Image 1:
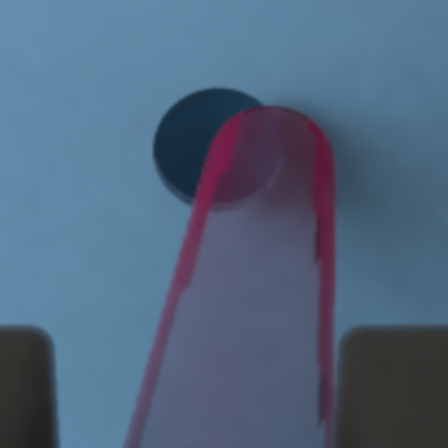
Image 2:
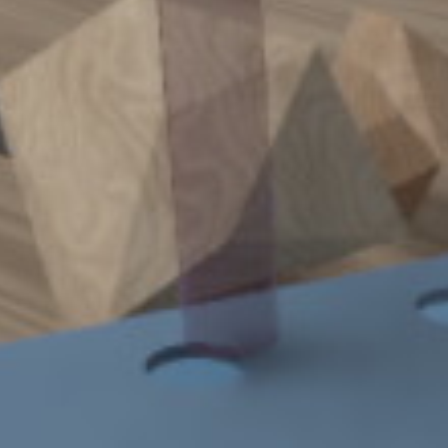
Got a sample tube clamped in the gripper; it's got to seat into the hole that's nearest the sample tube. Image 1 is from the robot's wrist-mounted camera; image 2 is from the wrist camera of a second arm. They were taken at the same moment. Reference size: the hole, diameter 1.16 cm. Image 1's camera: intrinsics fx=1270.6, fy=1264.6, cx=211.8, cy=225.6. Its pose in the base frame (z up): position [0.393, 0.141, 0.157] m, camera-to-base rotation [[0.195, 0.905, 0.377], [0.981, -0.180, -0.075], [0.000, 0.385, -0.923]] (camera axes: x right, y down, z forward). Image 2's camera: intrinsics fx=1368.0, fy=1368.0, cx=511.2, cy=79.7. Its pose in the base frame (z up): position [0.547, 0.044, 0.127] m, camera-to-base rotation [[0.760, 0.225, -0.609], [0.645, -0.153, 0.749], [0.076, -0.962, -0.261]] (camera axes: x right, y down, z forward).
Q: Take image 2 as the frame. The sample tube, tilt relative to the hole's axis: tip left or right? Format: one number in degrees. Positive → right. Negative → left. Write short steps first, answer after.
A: Tip at (232, 340)
30 mm back along its center line: (216, 99)
If it were straight, that would be at (238, 95)
The difference has a component of 22.6 px left
At about 9.16 px/mm, that's 22.6 / 9.16 = 2.5 mm
Its rear end leans asin(2.5 / 30) = 5° that way, so its tip points right
=> 5
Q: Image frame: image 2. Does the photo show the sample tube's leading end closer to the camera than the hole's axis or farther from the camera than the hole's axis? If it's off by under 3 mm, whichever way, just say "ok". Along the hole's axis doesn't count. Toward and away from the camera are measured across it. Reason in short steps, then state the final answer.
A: Image 2: tip at (232, 340), hole at (195, 365)
Image 1: tip at (271, 163), hole at (218, 151)
Let g be the gap along the axis, d the offset away from image 2's camera, and s the offset to the right in image 2
s ≈ 4.2 mm
In image 2 it looks 2.7 mm out along the axis: 0.89 g + 0.46 d - 0.01 s = 2.7
In image 1 it looks 1.1 mm out along the axis: 0.33 g - 0.83 d + 0.44 s = 1.1
Solving: g = 2.2 mm, d = 1.8 mm
=> ok
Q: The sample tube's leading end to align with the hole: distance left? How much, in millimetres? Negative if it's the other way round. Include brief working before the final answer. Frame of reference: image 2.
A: Tip at (232, 340), hole at (195, 365)
Gap along the axis ≈ 2.2 mm
Pushed straight in, it lands at (232, 357)
Its miss has a component of 36.8 px right
Scale that way ≈ 8.72 px/mm
Offset = 36.8 / 8.72 = 4.2 mm
=> 4.2
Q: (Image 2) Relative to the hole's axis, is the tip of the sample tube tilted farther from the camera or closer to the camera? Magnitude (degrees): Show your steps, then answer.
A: Tip at (232, 340)
30 mm back along its center line: (216, 99)
If it were straight, that would be at (238, 95)
The difference has a component of 2.9 px closer to the camera
At about 2.54 px/mm, that's 2.9 / 2.54 = 1.1 mm
Its rear end leans asin(1.1 / 30) = 2° that way, so its tip points farther from the camera
=> farther, 2 deg
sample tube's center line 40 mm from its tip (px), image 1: (238, 394)
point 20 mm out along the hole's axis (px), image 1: (220, 240)
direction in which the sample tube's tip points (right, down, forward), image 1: [0.09, -0.38, 0.92]
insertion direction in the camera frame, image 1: [0.00, -0.38, 0.92]
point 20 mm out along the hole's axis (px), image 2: (198, 203)
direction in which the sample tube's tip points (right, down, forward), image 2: [0.00, 0.95, 0.31]
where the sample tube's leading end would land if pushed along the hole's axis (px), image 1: (270, 155)
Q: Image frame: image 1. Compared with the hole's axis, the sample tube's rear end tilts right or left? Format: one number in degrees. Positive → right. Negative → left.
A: -5
